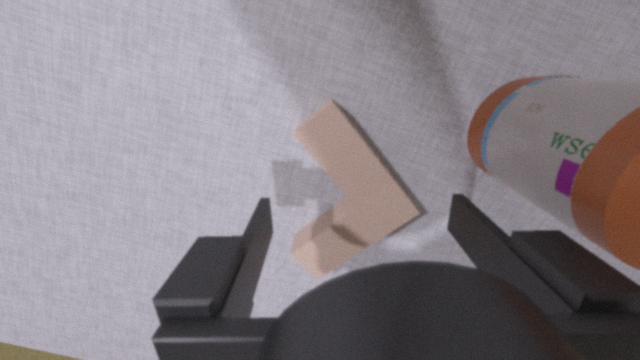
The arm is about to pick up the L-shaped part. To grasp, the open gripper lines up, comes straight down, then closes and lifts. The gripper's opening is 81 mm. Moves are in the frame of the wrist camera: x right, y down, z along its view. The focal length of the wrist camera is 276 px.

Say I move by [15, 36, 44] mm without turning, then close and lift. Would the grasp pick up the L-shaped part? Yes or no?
No

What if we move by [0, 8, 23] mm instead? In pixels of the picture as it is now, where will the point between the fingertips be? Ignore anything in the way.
[353, 222]

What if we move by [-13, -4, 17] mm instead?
[330, 200]

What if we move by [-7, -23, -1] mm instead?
[344, 162]

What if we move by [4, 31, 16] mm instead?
[363, 267]

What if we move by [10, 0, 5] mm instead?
[378, 211]

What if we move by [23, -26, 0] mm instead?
[409, 155]
